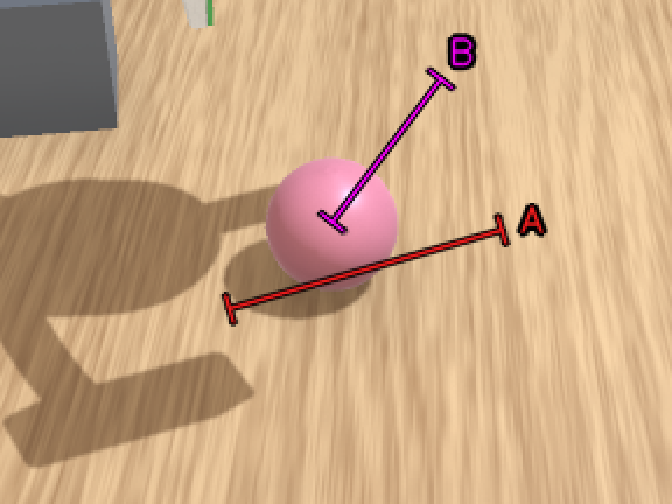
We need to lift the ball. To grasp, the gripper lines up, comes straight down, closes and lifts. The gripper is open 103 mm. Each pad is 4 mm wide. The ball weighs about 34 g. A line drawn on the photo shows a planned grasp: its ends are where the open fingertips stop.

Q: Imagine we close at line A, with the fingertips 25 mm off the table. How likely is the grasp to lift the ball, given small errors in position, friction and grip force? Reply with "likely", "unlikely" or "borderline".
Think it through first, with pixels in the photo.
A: Open fingertips: [229, 308] and [501, 230]
Way in: clear.
Between the pads: nothing. They close 3 mm to the side of it.
Answer: unlikely
